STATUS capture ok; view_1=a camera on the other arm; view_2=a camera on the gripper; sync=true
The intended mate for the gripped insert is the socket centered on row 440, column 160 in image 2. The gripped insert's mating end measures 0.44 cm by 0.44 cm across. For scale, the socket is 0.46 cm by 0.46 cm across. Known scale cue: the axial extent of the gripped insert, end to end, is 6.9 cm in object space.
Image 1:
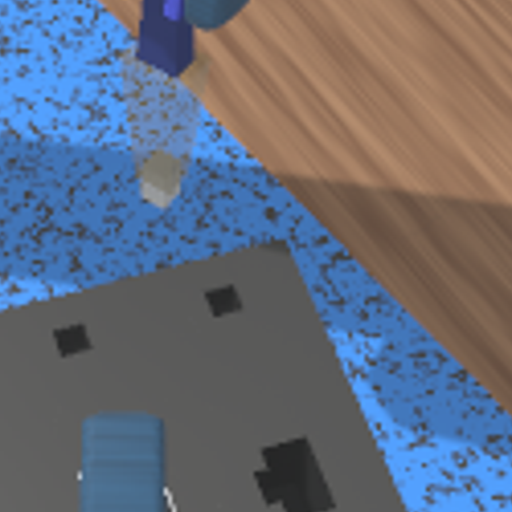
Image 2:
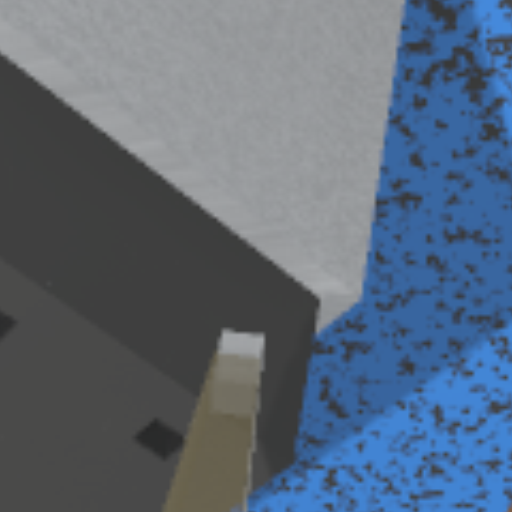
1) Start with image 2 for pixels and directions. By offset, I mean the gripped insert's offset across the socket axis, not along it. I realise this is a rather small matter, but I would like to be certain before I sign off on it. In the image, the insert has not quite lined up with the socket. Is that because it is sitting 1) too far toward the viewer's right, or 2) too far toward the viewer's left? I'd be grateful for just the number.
1

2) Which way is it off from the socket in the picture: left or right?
Right

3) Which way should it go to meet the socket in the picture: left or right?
Left

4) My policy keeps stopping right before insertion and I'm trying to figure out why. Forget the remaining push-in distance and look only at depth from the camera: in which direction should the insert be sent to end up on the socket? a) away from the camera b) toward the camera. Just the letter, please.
a
